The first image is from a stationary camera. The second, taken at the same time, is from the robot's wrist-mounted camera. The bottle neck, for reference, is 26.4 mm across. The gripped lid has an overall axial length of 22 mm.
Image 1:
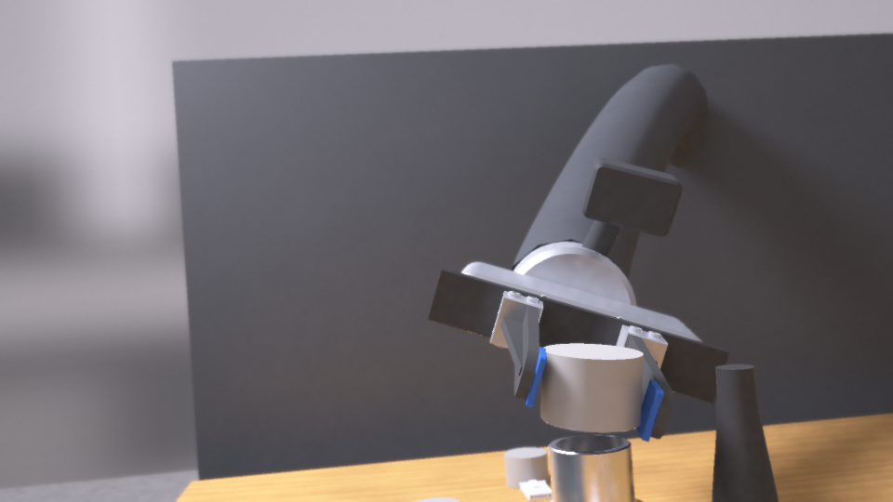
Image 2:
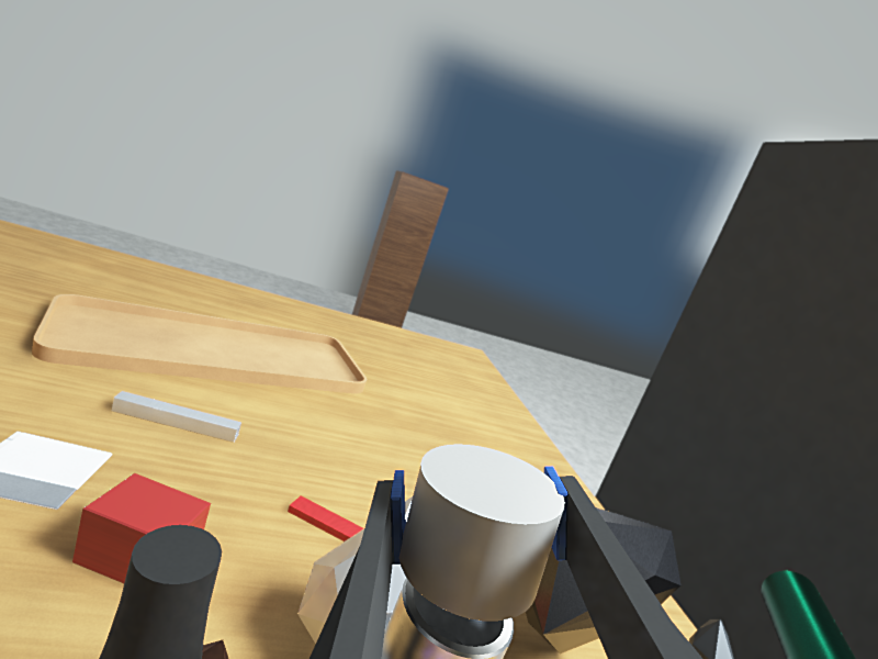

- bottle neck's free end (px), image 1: [589, 443]
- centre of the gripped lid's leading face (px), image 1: [590, 419]
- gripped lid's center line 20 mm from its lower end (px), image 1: [592, 357]
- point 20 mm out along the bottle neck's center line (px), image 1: [584, 381]
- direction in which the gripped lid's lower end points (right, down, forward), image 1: [-0.02, 1.00, 0.03]
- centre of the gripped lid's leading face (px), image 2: [467, 567]
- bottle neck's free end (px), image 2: [458, 604]
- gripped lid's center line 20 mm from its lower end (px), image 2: [489, 488]
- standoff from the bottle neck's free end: 8.0 mm
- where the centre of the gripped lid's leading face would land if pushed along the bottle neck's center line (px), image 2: [455, 595]
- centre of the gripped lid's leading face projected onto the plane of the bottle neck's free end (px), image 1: [592, 444]

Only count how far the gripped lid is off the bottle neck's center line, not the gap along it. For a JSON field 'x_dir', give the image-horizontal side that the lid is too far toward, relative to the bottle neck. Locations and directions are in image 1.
right

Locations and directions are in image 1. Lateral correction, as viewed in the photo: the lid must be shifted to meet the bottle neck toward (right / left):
Left

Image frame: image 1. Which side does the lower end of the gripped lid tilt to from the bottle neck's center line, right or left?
left

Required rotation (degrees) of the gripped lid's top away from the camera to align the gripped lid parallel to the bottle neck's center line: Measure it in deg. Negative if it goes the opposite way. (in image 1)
2

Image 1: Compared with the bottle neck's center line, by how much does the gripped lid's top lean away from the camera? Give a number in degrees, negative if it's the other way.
-2

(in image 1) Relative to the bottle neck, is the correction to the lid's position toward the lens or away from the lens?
Away from the lens

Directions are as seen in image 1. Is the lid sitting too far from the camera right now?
No

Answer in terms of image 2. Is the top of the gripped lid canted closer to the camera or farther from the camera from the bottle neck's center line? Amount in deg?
farther, 1°
